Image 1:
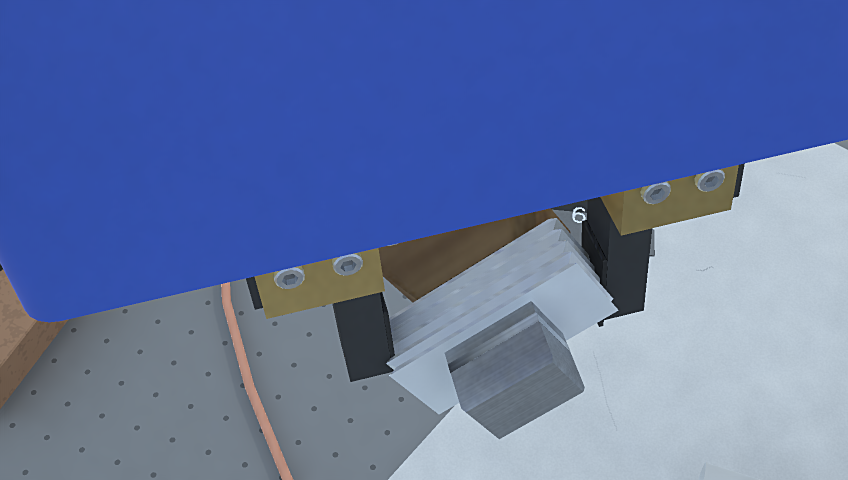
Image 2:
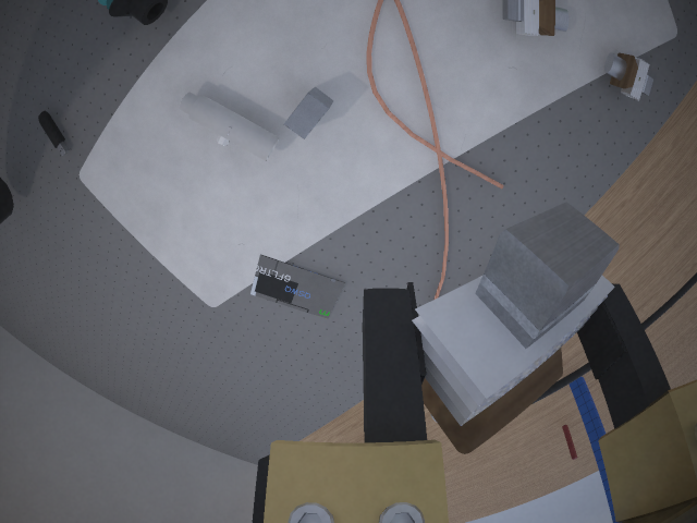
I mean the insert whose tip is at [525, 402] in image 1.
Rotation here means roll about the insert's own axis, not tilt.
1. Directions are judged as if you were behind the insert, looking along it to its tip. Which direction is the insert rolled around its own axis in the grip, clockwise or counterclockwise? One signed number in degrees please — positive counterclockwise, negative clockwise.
-28.6

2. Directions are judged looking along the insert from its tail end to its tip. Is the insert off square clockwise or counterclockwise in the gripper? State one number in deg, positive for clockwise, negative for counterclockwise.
+28.6

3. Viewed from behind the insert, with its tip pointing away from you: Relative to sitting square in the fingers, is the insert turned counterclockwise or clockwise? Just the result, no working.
Clockwise

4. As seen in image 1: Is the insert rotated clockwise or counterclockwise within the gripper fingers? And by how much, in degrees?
Counterclockwise, 28.6°
